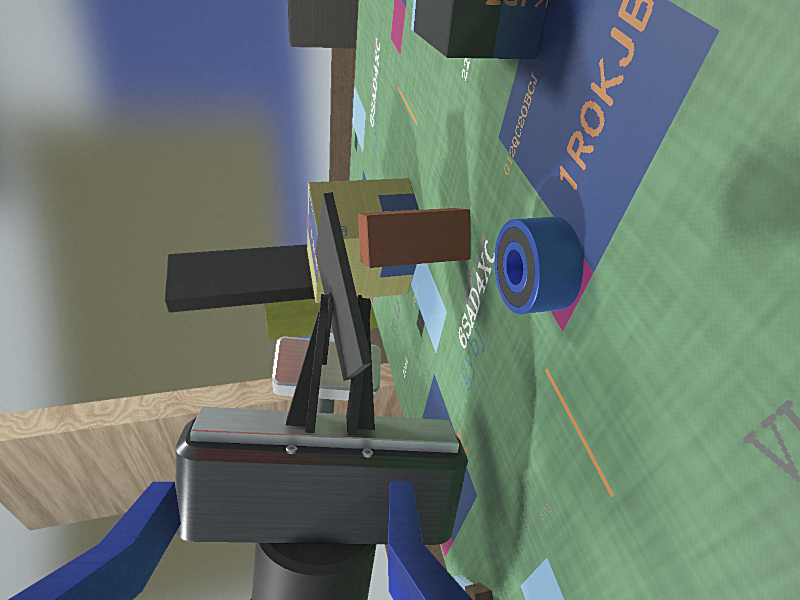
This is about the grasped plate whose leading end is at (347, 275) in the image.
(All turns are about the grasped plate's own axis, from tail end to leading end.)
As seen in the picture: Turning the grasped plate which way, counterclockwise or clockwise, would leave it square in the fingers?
Clockwise

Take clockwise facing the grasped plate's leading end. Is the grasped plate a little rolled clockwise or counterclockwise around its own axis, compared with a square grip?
Counterclockwise
